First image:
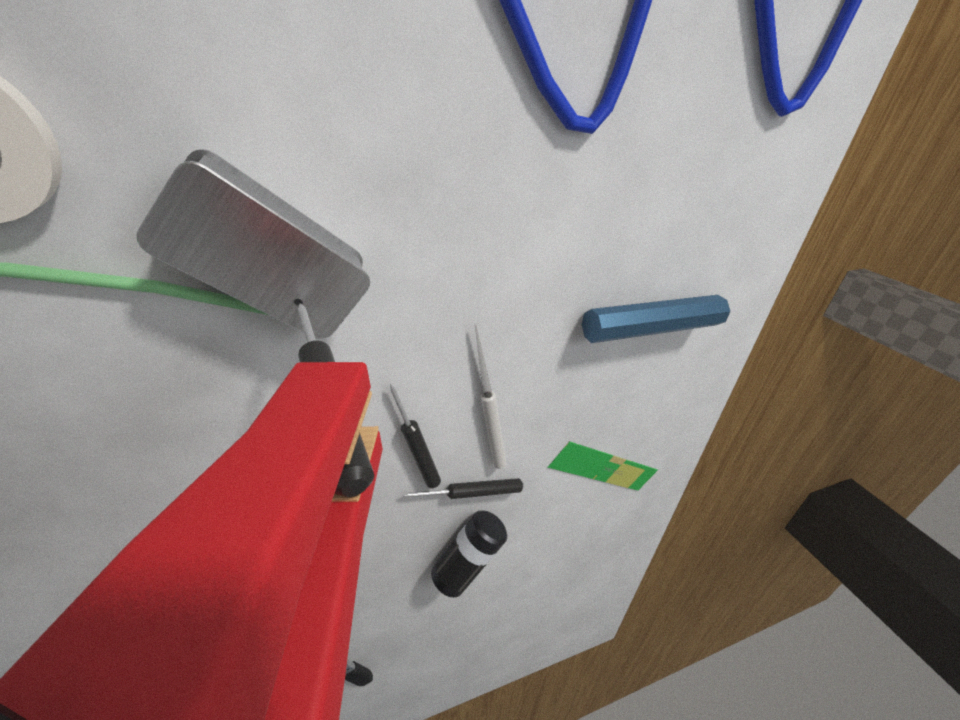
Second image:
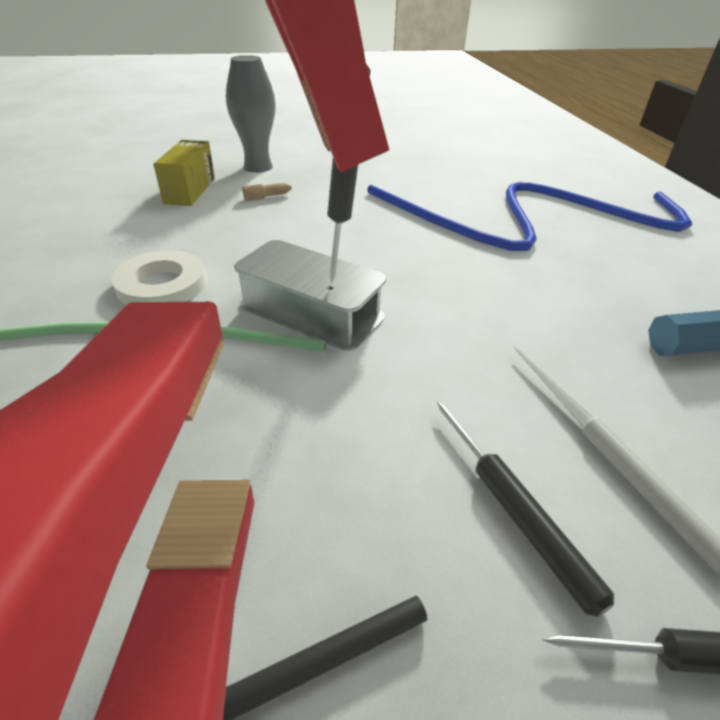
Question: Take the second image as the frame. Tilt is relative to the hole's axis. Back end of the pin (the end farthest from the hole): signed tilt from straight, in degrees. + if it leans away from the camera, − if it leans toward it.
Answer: -2°
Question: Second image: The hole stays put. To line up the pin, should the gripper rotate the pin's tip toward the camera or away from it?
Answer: Rotate the tip 2° toward the camera.
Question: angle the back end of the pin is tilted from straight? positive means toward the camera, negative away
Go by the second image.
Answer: +2°
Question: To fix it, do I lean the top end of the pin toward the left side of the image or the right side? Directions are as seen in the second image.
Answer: Left side
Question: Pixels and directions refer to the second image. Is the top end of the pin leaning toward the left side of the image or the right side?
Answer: Right side
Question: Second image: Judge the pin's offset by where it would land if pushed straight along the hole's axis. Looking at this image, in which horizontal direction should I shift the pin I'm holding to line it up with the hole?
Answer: To the left.
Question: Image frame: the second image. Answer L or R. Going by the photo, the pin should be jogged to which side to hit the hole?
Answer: L
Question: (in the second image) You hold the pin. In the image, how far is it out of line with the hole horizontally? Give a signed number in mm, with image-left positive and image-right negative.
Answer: -0.7 mm
